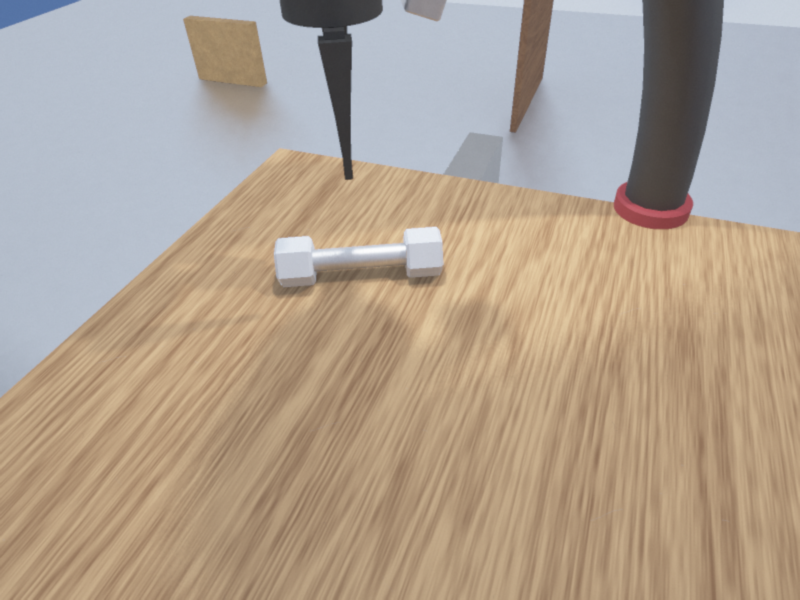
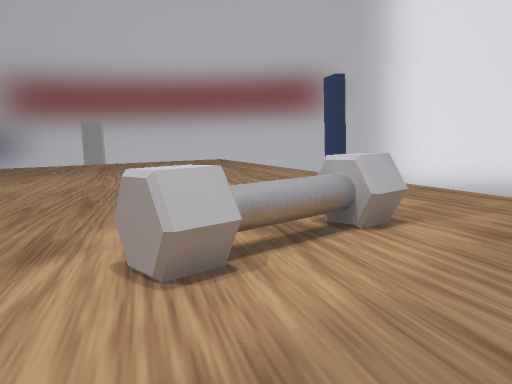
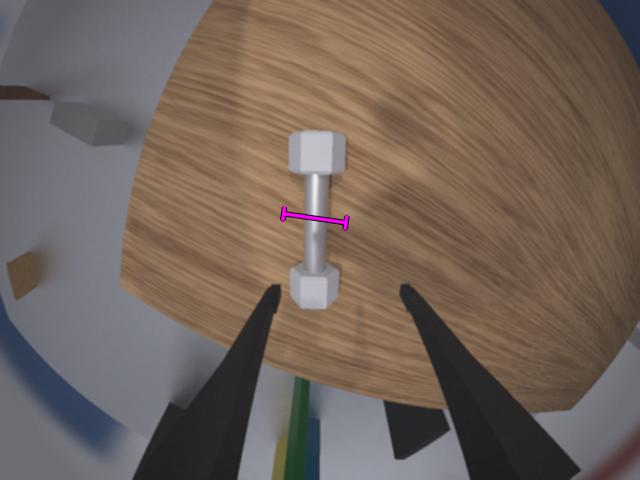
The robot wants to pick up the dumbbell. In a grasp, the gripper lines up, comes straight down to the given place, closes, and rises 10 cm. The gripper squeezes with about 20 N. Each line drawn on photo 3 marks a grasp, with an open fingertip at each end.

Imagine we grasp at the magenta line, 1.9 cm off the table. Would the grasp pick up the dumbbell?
Yes
